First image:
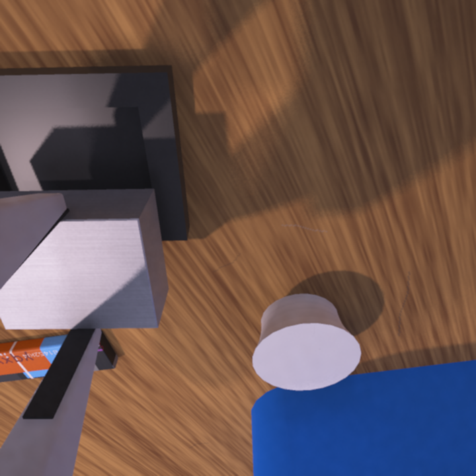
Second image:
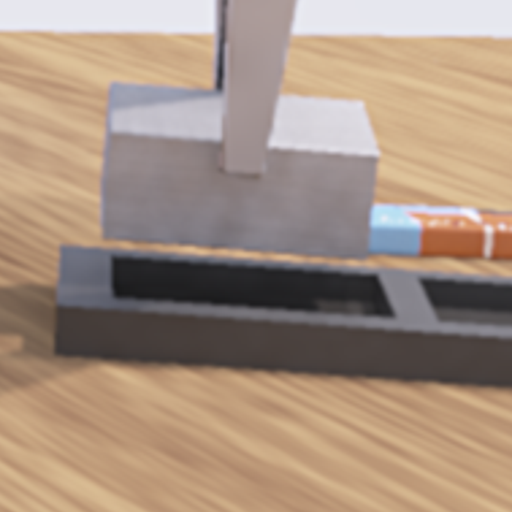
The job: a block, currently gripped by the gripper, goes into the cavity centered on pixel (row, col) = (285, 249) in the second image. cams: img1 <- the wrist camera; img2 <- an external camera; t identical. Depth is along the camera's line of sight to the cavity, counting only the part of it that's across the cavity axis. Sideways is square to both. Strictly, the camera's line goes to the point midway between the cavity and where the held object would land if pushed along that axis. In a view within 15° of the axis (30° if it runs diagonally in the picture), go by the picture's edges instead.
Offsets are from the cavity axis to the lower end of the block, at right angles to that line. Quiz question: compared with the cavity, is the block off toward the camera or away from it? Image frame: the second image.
Away from it

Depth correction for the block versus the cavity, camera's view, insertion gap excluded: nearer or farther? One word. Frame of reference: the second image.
nearer

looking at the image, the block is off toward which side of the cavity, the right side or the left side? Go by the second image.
the left side

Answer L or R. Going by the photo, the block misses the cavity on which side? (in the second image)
L

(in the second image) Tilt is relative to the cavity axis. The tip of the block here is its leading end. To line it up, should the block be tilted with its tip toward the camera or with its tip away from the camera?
Tilt it 6° with its tip toward the camera.

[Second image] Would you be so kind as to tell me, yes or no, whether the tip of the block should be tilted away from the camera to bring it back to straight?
No

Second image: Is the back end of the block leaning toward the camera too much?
Yes
